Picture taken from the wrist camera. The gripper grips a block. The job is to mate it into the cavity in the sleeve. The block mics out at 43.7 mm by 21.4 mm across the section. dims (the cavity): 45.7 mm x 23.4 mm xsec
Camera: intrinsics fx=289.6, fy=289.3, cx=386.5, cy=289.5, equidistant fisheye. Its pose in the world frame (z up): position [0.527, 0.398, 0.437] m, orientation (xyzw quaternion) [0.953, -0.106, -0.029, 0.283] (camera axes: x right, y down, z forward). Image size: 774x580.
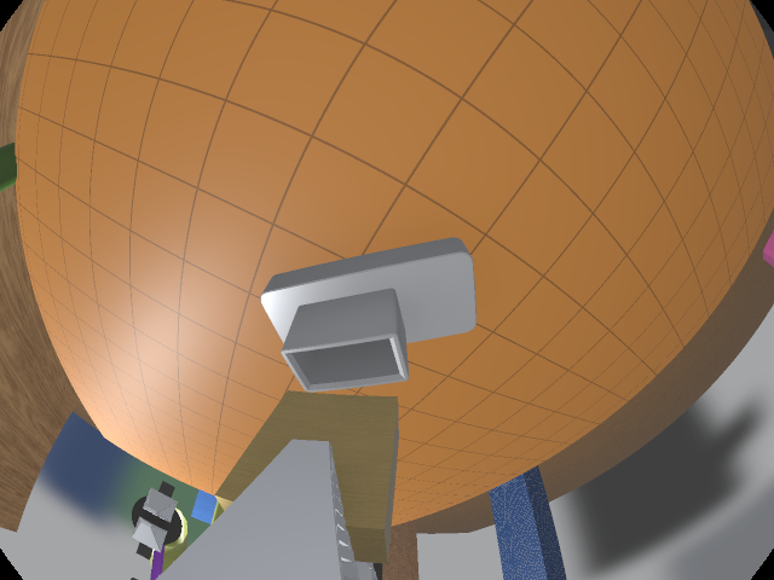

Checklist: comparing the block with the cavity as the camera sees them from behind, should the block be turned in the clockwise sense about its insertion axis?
No
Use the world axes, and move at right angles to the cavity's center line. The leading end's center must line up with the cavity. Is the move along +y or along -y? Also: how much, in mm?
+y, 1 mm
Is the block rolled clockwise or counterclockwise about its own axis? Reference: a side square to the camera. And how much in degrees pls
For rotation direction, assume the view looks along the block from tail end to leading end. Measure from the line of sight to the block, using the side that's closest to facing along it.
Counterclockwise, 21 degrees
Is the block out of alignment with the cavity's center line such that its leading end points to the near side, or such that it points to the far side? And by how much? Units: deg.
Far side, 19 degrees
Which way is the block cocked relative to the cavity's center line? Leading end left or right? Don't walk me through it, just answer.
Right
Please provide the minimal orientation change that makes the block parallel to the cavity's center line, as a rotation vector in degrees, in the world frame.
[21, 1, 0]
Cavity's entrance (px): (345, 367)
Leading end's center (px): (343, 416)
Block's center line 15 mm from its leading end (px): (334, 440)
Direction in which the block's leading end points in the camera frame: [0.08, -0.22, 0.97]
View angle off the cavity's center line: 49 degrees
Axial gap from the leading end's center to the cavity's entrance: 26 mm
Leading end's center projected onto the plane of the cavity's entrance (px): (348, 369)
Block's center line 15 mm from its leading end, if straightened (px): (339, 449)
